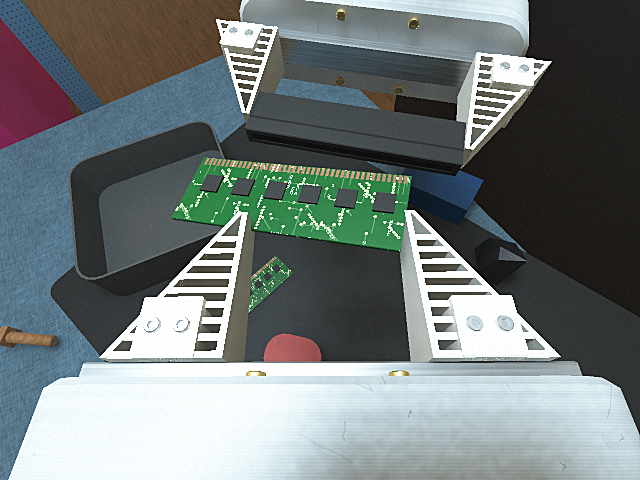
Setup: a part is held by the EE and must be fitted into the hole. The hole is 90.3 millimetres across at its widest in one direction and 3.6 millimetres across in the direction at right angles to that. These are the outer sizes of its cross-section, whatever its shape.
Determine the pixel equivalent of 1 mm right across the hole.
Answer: 2.3

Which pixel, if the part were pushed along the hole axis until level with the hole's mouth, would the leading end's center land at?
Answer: (310, 133)

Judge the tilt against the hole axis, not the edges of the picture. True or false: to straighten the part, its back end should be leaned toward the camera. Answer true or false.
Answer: false

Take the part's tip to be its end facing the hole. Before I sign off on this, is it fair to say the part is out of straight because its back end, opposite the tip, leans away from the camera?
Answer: No

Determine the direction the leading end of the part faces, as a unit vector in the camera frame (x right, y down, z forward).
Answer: [0.24, -0.85, 0.47]

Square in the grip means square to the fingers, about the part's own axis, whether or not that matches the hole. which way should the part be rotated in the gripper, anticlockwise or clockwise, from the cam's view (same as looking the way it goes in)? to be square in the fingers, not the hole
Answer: clockwise

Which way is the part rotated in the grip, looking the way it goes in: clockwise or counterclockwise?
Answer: counterclockwise

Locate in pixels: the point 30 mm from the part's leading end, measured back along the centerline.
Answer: (278, 228)

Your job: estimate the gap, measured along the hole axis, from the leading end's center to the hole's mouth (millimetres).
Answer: 17.5 mm

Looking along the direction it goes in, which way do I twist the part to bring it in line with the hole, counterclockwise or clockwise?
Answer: Twist it 8° clockwise.

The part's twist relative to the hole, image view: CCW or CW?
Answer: CCW

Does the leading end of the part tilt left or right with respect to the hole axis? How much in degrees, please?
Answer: right, 2 degrees

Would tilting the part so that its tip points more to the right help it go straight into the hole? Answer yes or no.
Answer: no

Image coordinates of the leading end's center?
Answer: (300, 167)

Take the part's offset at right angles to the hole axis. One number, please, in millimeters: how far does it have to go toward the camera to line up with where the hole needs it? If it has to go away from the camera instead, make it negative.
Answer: -5.2 mm

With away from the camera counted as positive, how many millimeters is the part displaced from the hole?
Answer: -5.2 mm

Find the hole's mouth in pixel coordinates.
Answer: (348, 152)

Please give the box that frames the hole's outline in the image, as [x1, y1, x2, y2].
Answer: [251, 133, 453, 172]
